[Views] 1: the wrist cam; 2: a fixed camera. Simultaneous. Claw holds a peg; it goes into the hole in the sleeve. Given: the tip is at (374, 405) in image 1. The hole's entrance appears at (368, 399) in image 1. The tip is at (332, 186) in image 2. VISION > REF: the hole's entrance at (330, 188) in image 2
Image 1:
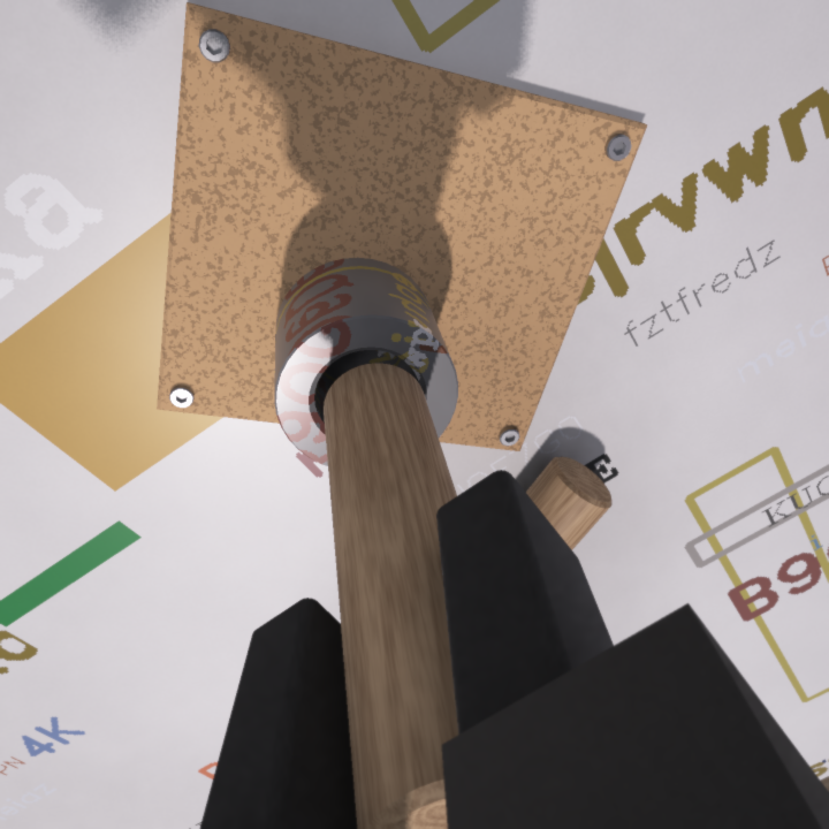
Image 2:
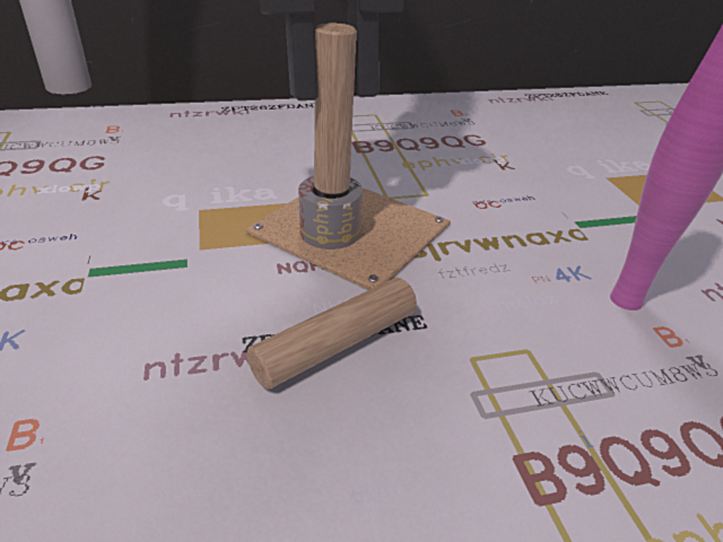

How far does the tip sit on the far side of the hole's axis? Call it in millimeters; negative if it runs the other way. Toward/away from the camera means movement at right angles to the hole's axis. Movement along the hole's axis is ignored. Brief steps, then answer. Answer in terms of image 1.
Image 1: tip at (374, 405), hole at (368, 399)
Image 2: tip at (332, 186), hole at (330, 188)
Let g be the gap along the axis, d the offset away from image 1's camera, and s the offset to the right in image 1
s ≈ 0.9 mm
In image 1 it looks 1.3 mm out along the axis: 0.54 g + 0.84 d - 0.01 s = 1.3
In image 2 it looks 0.9 mm out along the axis: 0.87 g - 0.47 d - 0.13 s = 0.9
Solving: g = 1.5 mm, d = 0.6 mm
=> 0.6
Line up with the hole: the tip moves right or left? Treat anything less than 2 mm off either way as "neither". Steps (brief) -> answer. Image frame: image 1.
Tip at (374, 405), hole at (368, 399)
Gap along the axis ≈ 1.5 mm
Pushed straight in, it lands at (373, 401)
Its miss has a component of 4.6 px right
Scale that way ≈ 5.06 px/mm
Offset = 4.6 / 5.06 = 0.9 mm
=> neither
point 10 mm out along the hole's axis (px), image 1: (373, 428)
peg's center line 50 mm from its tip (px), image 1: (411, 590)
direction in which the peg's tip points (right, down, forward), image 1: [-0.16, -0.51, 0.84]
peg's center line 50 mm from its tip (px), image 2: (334, 98)
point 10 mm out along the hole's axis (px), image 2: (330, 172)
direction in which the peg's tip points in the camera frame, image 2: [-0.05, 0.81, 0.58]
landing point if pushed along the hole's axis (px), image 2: (332, 189)
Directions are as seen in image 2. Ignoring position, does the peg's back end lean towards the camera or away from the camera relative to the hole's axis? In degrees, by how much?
away, 2°
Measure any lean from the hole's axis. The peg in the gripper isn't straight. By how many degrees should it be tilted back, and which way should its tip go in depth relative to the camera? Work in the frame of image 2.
2°, tip away from the camera
